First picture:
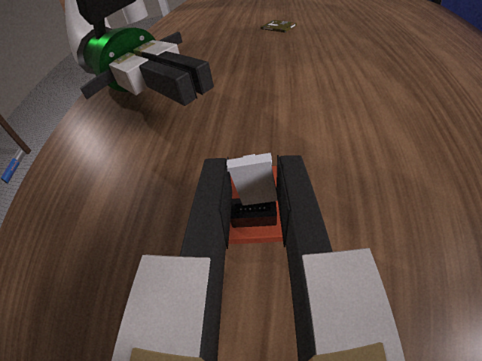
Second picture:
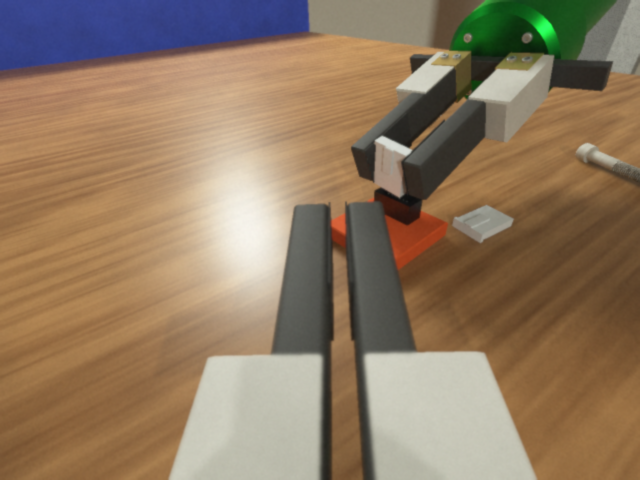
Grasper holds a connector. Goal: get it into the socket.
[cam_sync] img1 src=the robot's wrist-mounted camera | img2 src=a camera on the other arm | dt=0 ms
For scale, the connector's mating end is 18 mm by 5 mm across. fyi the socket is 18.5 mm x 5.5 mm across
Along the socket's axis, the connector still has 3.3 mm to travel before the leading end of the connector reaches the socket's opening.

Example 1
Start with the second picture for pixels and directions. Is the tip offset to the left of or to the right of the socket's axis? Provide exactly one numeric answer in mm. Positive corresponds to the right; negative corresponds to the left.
-5
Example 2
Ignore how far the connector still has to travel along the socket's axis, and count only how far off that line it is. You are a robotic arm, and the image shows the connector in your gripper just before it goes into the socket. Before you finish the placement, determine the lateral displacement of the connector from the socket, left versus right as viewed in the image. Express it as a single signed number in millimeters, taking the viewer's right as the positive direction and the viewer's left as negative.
-5 mm
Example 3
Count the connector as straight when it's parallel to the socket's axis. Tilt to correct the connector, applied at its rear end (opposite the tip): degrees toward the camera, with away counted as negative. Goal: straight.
-12°
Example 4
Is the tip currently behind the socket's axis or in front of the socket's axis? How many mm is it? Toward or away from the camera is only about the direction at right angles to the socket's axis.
behind, 1 mm
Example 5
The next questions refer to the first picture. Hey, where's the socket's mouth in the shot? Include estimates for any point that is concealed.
(252, 207)
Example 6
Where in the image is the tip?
(260, 199)
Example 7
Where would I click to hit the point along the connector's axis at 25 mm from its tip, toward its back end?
(249, 164)
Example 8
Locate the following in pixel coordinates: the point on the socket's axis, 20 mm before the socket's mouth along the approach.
(248, 186)
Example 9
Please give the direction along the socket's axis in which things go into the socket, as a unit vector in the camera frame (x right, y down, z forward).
[0.13, 0.56, 0.82]
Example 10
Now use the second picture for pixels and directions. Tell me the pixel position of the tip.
(389, 188)
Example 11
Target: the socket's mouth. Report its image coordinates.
(398, 194)
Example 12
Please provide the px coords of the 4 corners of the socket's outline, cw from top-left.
(381, 190), (388, 187), (415, 198), (408, 202)
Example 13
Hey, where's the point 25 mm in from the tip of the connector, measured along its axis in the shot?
(393, 149)
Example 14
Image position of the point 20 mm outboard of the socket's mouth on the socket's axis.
(401, 160)
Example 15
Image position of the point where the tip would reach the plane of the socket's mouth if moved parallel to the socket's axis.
(389, 193)
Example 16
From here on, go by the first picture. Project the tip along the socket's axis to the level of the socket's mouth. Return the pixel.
(260, 202)
